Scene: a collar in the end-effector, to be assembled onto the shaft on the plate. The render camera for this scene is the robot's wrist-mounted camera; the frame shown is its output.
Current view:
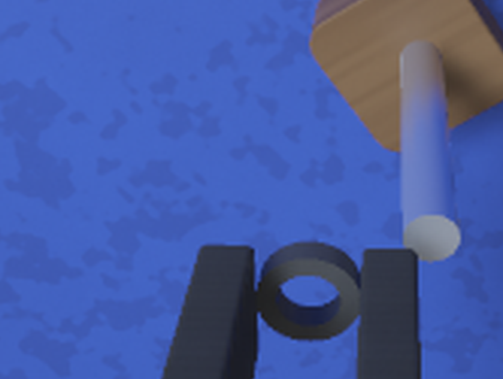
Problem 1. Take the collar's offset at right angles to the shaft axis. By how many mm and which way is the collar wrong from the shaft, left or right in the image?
18.3 mm left

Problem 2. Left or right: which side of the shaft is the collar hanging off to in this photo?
left

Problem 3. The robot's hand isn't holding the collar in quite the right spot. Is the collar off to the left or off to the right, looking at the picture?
It's off to the left.

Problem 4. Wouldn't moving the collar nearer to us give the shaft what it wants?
Yes

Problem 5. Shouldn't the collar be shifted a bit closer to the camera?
Yes

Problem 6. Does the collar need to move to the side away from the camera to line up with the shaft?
No
